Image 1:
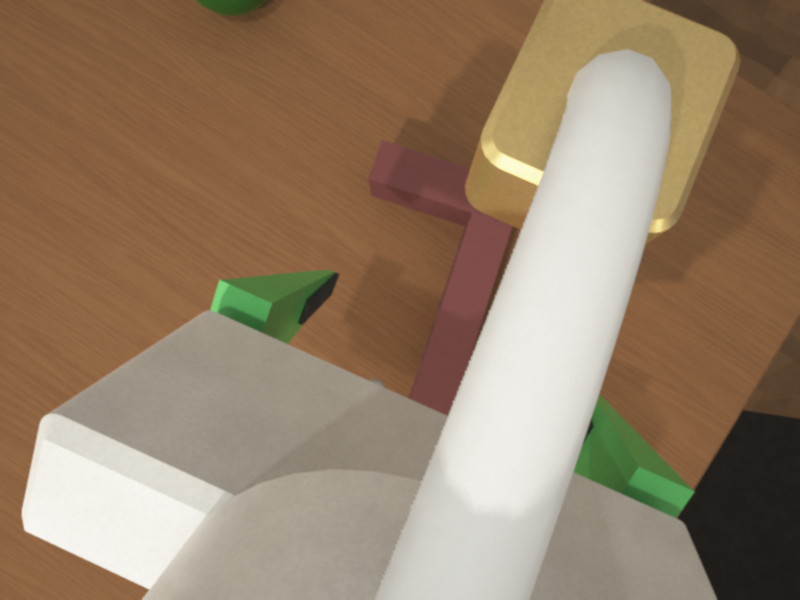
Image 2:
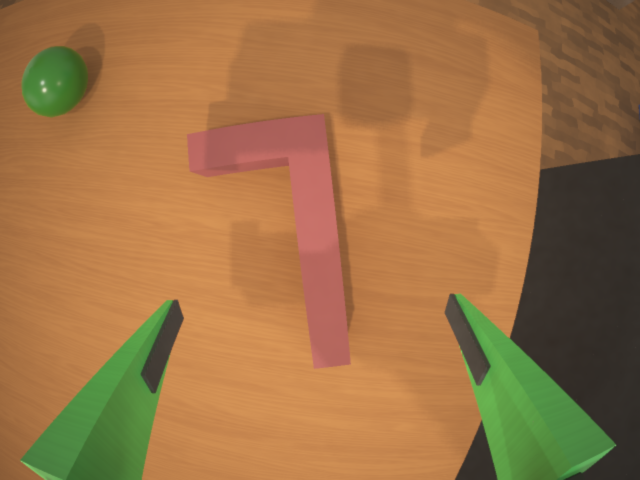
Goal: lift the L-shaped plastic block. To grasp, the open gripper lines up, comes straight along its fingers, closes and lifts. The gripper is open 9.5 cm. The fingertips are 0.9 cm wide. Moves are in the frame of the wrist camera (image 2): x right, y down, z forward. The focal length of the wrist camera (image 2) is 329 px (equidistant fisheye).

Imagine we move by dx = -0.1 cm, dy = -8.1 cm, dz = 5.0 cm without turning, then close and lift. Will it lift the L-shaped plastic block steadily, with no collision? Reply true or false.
false

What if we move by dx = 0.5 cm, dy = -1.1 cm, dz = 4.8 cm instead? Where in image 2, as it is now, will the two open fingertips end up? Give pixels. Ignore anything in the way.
(228, 267) and (419, 262)

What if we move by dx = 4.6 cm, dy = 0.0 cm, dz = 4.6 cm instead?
(311, 291) and (492, 282)
